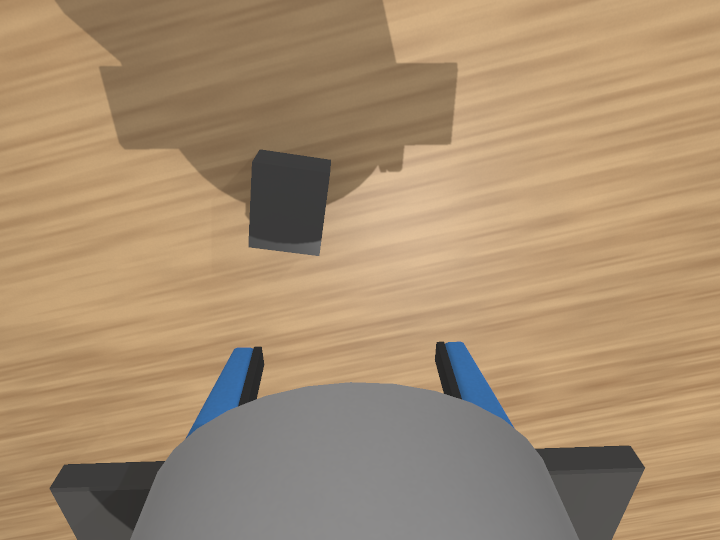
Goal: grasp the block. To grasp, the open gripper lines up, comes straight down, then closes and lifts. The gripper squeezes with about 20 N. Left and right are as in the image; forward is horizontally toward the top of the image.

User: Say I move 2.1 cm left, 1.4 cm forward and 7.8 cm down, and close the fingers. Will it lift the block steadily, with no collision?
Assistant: Yes.
